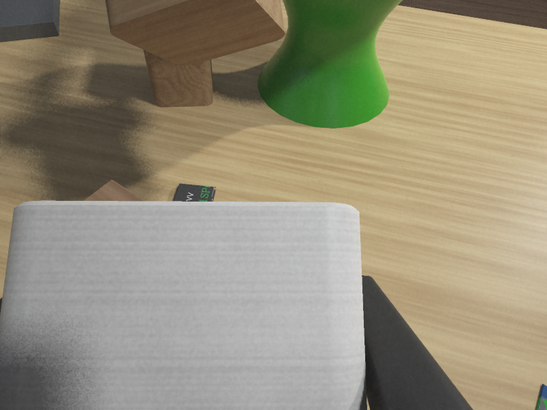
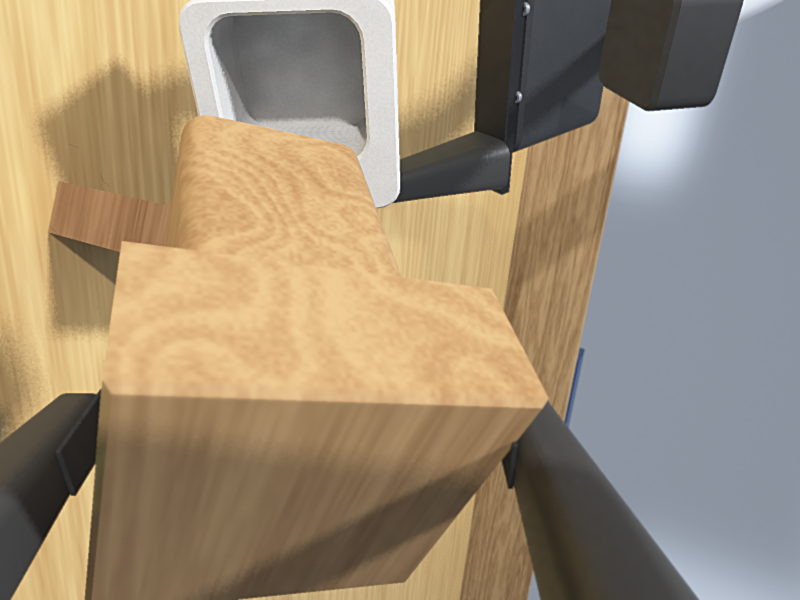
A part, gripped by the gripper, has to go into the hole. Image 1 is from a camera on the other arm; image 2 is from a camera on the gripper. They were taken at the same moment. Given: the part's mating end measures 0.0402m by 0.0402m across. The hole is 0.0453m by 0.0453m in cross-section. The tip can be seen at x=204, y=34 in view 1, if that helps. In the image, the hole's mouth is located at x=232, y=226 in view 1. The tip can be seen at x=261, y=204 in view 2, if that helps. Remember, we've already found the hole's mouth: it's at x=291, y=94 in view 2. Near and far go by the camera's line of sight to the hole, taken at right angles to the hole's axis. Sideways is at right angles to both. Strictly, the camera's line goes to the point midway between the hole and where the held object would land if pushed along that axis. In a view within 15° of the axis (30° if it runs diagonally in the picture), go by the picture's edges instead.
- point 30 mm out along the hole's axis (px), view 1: x=235, y=119
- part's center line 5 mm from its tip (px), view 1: x=202, y=17
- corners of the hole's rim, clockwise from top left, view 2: x=202, y=17, x=359, y=12, x=368, y=161, x=232, y=165
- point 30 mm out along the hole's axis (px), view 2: x=276, y=128
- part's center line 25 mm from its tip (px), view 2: x=270, y=271
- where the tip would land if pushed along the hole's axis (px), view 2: x=291, y=124
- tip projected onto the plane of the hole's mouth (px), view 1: x=197, y=226
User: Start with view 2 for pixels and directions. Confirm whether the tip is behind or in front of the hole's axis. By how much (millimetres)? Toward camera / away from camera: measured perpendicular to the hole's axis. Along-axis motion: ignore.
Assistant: behind, 8.8 mm
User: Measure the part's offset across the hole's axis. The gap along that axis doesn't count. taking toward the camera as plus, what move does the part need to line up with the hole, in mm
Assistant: +8.8 mm
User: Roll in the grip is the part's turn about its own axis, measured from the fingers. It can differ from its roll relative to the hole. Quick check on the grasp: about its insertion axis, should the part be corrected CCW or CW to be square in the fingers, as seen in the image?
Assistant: CCW
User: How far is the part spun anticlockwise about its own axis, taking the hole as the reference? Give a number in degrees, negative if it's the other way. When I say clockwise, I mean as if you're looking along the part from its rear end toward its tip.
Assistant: -21
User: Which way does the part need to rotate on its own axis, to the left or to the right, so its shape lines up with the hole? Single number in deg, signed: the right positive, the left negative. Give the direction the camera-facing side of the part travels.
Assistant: -21
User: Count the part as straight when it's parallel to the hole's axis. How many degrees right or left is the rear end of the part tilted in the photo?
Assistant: 15° right.
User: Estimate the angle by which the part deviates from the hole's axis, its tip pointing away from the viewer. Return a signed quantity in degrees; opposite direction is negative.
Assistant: -2
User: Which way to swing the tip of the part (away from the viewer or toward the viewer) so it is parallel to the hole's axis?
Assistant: away
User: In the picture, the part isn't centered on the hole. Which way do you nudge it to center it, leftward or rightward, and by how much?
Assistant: Leftward, 3.5 mm
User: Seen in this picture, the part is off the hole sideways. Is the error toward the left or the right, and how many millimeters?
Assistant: Toward the right, 3.5 mm
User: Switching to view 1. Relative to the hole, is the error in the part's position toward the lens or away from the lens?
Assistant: Away from the lens
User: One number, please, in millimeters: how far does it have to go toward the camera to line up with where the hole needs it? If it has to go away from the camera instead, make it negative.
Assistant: +2.2 mm
